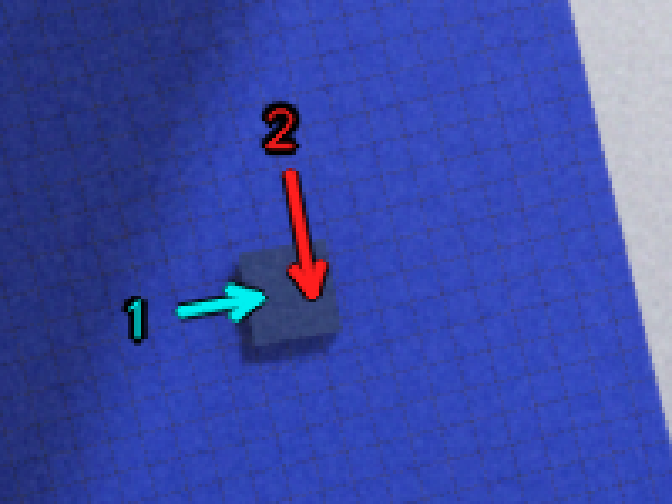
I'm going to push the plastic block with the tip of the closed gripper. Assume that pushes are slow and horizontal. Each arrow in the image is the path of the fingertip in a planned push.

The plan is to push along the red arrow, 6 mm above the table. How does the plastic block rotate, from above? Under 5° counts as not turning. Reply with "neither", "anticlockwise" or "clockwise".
clockwise
